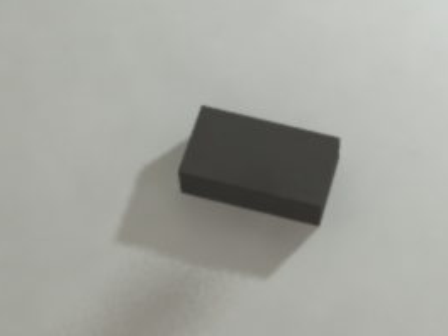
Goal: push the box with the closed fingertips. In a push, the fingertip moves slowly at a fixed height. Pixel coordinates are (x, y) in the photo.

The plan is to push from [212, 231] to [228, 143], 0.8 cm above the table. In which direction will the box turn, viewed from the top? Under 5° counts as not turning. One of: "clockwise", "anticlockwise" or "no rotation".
clockwise
